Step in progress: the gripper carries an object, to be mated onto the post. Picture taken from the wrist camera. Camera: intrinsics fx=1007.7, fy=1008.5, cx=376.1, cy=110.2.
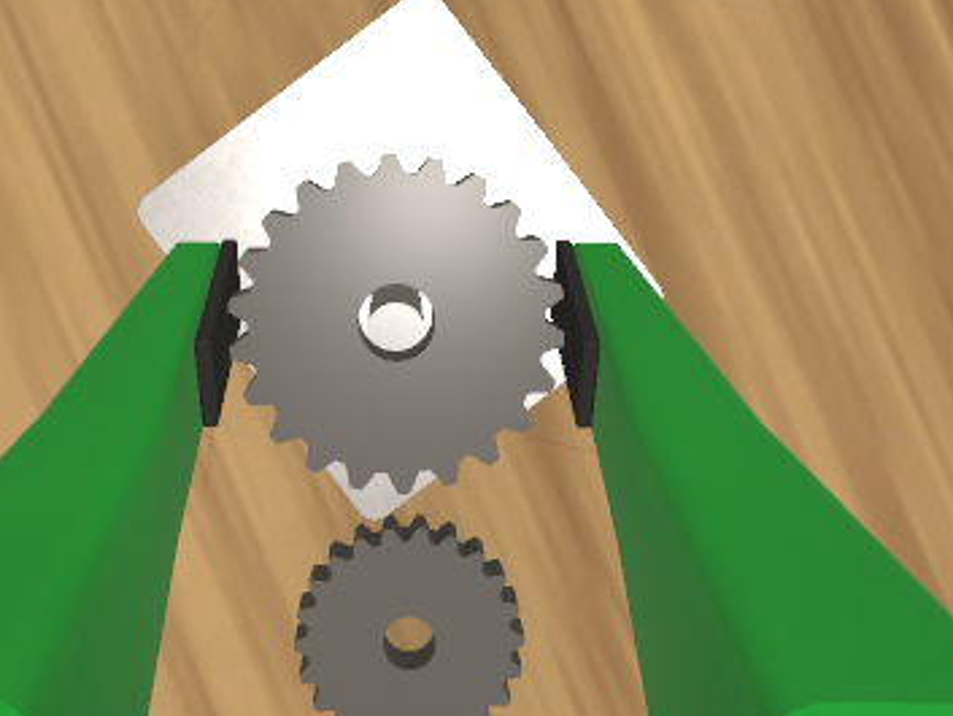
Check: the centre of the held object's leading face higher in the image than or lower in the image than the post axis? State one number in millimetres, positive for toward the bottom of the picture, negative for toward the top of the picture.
-3.7

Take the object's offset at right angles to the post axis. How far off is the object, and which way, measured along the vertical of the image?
3.7 mm toward the top
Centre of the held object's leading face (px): (395, 313)
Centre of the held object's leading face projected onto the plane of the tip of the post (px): (395, 306)
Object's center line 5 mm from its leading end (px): (396, 319)
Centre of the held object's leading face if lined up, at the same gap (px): (395, 340)
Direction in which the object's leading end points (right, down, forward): [0.00, 0.04, 1.00]
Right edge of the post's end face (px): (425, 332)

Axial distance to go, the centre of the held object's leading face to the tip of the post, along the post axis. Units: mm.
Can't tell exactly from nearly end-on: roughly 0 to 11 mm. A look from the side would help.
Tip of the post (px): (395, 332)
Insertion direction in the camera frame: [0.02, 0.01, 1.00]

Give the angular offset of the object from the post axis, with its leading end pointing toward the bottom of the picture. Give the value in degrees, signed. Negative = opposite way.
2
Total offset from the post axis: 3.7 mm
